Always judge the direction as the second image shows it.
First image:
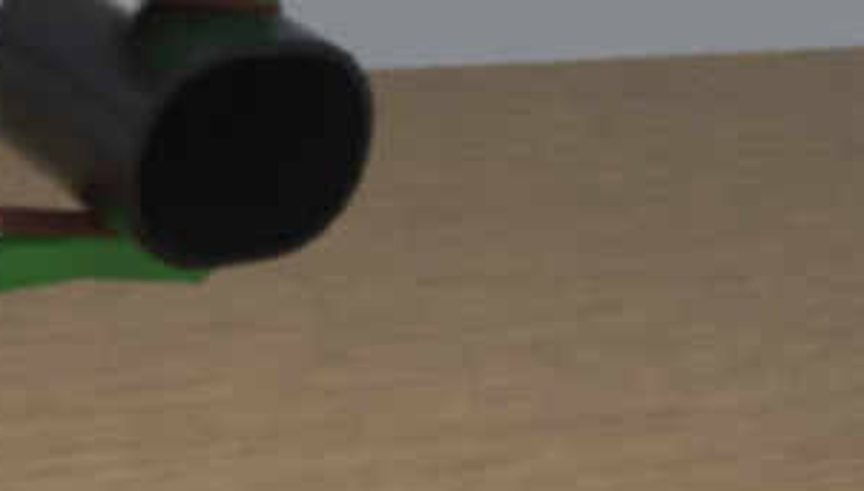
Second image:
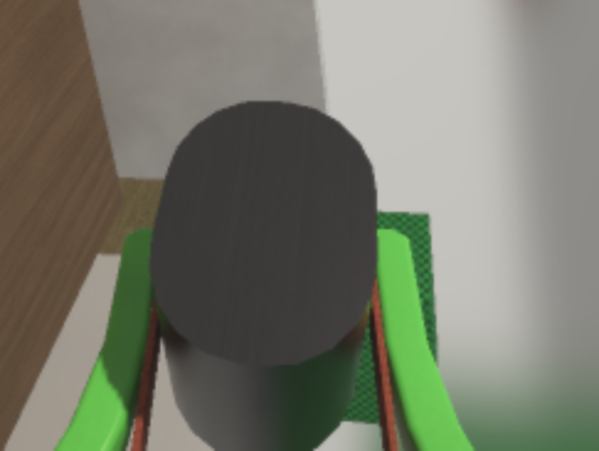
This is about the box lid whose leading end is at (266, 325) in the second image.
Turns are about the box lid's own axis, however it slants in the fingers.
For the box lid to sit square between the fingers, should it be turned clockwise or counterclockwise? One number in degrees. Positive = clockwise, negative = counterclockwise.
-6
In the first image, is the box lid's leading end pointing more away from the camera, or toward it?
toward
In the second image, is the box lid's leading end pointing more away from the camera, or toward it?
away
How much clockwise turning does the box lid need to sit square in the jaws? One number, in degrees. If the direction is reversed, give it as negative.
-6
